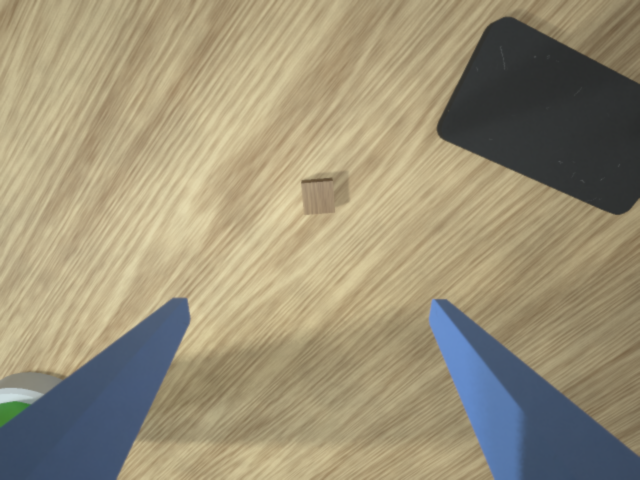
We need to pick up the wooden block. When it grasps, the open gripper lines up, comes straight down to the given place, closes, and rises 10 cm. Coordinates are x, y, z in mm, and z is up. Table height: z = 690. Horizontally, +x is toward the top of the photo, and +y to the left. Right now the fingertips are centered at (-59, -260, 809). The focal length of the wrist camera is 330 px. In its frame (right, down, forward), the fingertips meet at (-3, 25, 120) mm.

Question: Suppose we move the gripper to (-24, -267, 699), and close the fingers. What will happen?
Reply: The fingers miss it, and close on air.

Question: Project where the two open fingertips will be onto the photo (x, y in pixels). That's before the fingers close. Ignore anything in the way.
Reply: (254, 162) and (392, 164)

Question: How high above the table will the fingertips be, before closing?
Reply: 9 mm
